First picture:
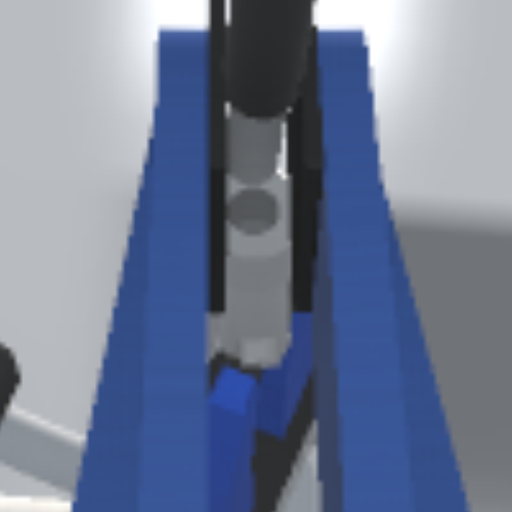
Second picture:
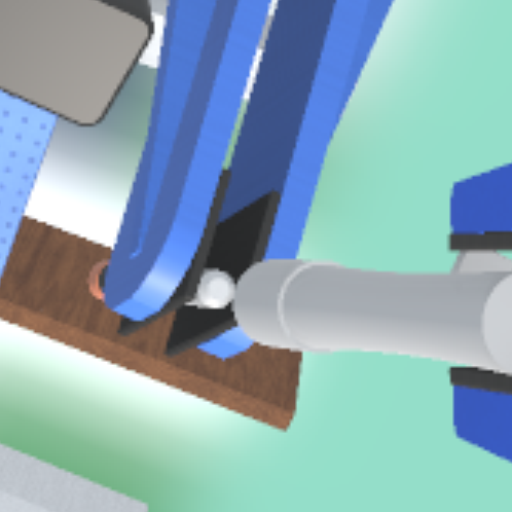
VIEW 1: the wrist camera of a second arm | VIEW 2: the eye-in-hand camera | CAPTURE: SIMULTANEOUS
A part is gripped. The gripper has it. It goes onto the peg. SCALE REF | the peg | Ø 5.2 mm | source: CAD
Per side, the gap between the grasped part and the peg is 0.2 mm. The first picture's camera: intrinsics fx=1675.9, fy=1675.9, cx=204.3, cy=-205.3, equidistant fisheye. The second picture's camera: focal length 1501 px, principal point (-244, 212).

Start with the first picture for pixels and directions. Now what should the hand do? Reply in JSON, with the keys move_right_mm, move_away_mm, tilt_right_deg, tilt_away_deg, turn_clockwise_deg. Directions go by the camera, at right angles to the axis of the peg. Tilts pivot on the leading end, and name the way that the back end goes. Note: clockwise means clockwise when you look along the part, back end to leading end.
{"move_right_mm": -0.8, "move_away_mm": -1.0, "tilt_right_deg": -3, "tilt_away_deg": 1, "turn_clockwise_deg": 0}
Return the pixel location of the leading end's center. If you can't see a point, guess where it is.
(253, 211)
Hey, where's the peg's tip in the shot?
(251, 163)
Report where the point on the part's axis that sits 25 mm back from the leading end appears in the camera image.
(254, 277)
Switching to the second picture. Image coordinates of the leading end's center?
(273, 302)
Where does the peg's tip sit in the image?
(218, 289)
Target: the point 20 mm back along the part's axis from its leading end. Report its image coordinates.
(352, 309)
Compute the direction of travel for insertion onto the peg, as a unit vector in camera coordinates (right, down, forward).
[-0.05, 0.02, 1.00]
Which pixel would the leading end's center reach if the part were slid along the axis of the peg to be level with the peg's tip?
(222, 298)
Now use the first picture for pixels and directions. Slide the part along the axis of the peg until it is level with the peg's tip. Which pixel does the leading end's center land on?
(261, 155)
